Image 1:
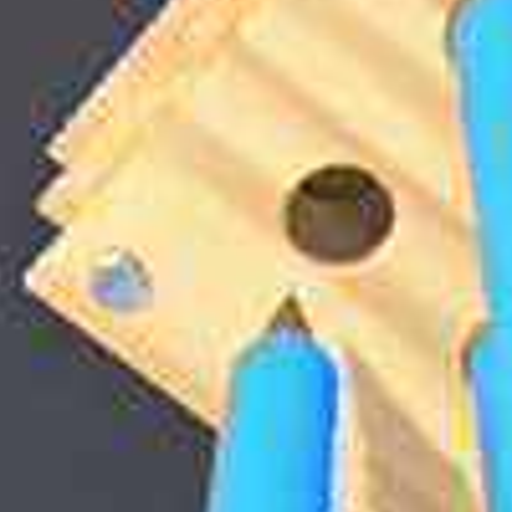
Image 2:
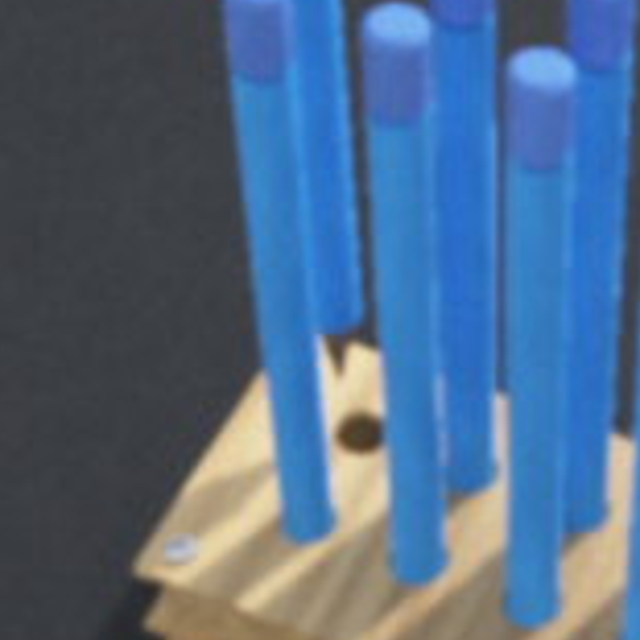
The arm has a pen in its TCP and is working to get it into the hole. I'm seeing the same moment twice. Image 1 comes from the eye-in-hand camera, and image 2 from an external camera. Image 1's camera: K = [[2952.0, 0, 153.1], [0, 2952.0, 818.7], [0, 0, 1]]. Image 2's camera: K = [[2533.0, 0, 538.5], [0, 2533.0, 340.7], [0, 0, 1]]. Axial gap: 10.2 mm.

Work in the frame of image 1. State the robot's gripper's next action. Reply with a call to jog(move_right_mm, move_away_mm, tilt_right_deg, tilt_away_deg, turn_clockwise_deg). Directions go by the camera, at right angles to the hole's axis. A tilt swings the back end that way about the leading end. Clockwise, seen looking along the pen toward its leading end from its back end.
jog(4.0, -2.1, 2, 0, 0)
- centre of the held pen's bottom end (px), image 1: (291, 298)
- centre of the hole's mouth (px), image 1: (340, 220)
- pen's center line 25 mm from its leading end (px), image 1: (276, 444)
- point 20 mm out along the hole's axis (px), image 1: (344, 326)
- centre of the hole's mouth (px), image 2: (361, 432)
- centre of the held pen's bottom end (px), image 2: (339, 377)
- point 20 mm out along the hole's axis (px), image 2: (356, 353)
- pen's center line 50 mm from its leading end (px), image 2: (321, 150)
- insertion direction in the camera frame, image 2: [-0.01, 0.65, 0.76]
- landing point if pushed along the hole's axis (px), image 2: (342, 416)
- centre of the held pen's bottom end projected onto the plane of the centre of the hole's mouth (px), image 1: (291, 245)
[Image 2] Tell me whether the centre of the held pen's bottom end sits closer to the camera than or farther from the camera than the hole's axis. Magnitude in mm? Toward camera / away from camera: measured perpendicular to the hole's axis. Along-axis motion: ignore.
farther, 3 mm
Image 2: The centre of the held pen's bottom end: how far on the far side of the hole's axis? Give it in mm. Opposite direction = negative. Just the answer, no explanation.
3
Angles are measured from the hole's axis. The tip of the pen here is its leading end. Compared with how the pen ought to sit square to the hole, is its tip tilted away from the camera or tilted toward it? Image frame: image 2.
Toward it
